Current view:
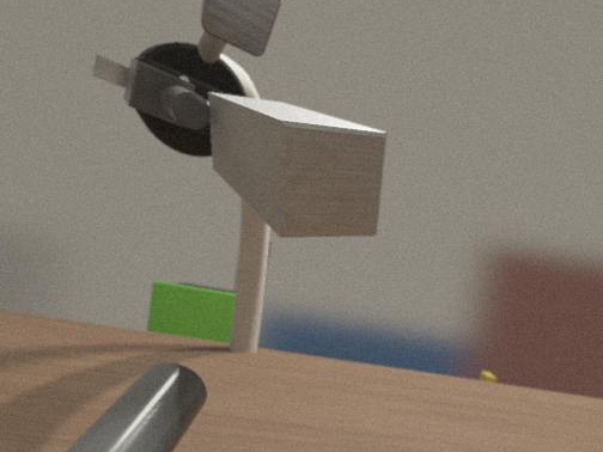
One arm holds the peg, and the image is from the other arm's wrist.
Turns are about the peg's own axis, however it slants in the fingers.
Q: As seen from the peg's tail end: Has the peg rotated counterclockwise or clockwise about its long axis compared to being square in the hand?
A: clockwise
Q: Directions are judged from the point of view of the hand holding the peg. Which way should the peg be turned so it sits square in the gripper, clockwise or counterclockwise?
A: counterclockwise
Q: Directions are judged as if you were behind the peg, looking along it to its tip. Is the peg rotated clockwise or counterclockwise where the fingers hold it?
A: clockwise
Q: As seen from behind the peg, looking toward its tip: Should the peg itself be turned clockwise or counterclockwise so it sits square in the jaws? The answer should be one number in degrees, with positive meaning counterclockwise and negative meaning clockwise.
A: 17
